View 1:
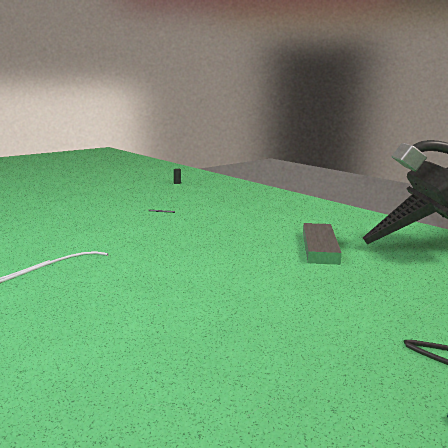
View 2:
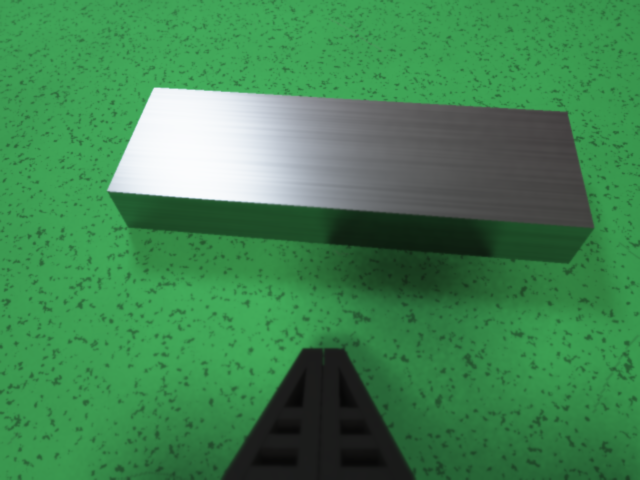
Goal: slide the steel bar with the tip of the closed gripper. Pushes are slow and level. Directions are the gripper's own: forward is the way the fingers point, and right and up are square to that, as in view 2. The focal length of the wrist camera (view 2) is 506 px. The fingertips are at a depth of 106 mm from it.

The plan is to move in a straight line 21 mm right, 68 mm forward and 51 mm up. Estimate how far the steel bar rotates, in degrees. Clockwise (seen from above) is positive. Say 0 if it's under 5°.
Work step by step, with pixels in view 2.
The push goes from [323, 366] to [395, 96].
In view 2, it goes mostly up.
The center of mass is at [347, 169]. Projected to the push's height, it's at [347, 160].
The push's line passes right of the center of mass.
Pushing up, right of the center of mass, turns it counterclockwise.
Answer: -36

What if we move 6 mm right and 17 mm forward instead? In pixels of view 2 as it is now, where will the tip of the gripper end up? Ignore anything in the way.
[349, 326]

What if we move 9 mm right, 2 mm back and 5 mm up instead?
[366, 352]
